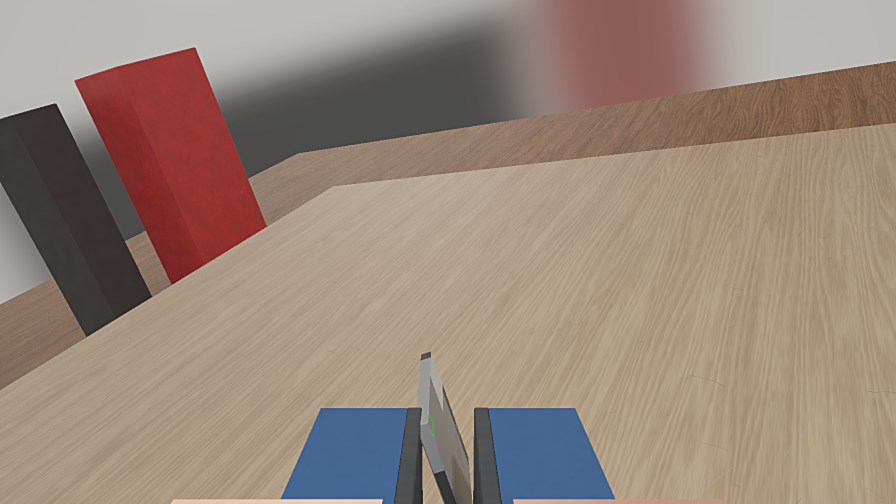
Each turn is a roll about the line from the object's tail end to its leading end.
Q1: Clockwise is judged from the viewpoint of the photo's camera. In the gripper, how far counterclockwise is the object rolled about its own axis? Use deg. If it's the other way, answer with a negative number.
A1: 18.3
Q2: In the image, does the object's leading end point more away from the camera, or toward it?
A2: away
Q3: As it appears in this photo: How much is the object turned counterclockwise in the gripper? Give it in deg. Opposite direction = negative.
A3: 18.3
